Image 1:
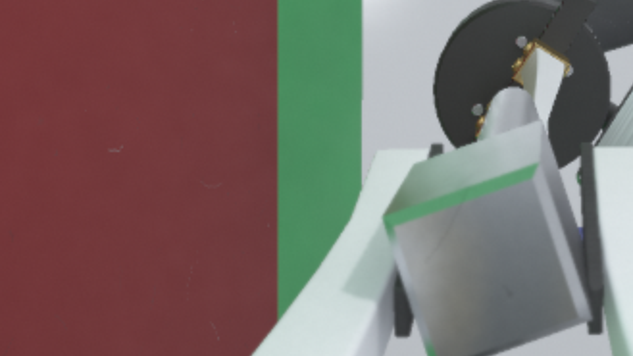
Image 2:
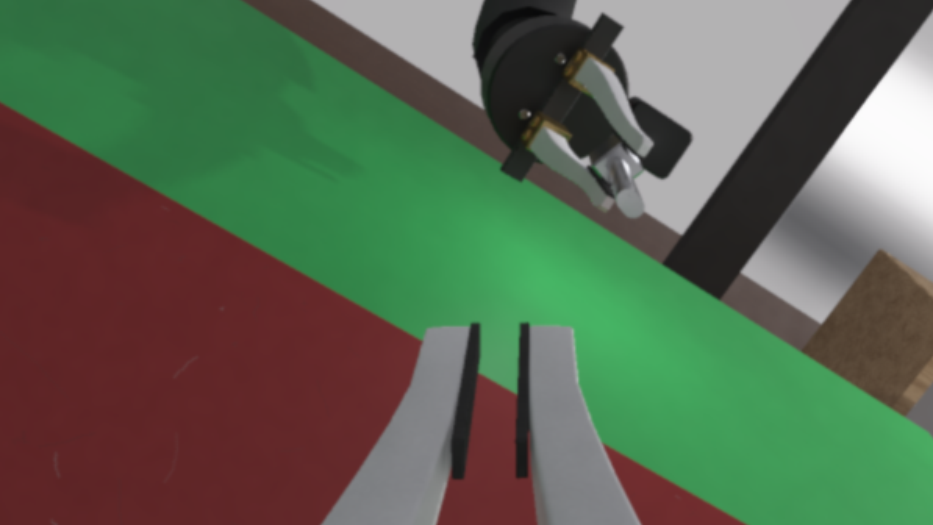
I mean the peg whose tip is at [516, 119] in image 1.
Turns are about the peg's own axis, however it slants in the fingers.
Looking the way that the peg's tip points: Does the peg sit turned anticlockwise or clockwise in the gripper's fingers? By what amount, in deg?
19° anticlockwise
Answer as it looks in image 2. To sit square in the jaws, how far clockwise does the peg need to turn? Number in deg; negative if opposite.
-19
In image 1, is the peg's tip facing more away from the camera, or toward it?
Away
